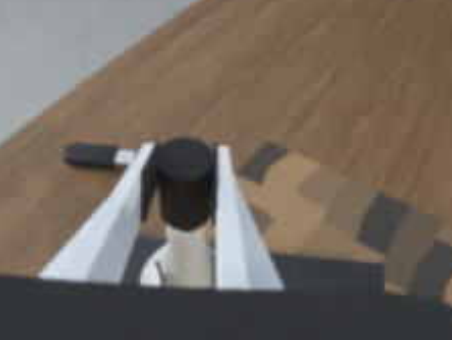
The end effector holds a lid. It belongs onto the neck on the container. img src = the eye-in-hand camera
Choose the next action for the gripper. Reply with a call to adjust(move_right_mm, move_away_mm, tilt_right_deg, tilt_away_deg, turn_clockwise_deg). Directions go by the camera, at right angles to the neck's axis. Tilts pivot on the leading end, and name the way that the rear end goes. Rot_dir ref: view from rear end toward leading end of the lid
adjust(0.0, -0.3, 0, 0, 0)
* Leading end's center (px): (185, 210)
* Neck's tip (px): (185, 219)
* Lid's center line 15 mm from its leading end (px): (185, 179)
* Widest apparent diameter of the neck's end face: 39 px
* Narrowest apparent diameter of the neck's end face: 31 px
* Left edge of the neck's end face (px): (166, 219)
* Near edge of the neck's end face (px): (186, 235)
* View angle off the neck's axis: 36 deg
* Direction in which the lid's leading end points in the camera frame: [-0.04, 0.68, 0.73]
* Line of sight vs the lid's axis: 37 deg
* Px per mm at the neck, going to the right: 3.1
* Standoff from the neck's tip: 4.3 mm
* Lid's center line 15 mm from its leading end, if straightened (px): (185, 179)
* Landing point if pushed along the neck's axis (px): (185, 218)
